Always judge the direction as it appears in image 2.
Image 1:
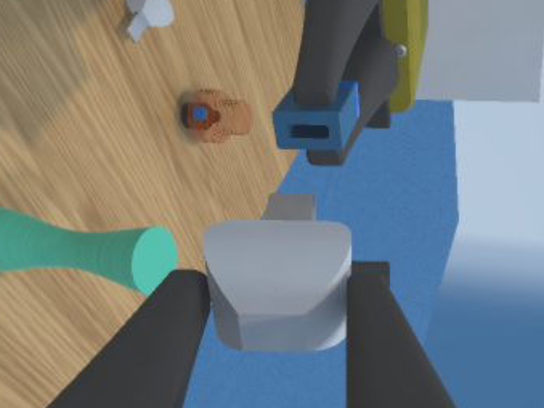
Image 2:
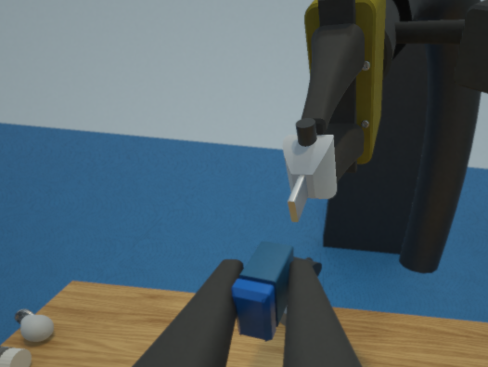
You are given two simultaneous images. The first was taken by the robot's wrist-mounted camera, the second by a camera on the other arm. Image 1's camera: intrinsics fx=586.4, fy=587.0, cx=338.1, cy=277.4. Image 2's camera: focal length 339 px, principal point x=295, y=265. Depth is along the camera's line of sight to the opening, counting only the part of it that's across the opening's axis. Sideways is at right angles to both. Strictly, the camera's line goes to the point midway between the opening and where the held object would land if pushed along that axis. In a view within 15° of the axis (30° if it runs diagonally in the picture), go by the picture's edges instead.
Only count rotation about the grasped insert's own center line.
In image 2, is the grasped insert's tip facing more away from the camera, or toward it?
Toward
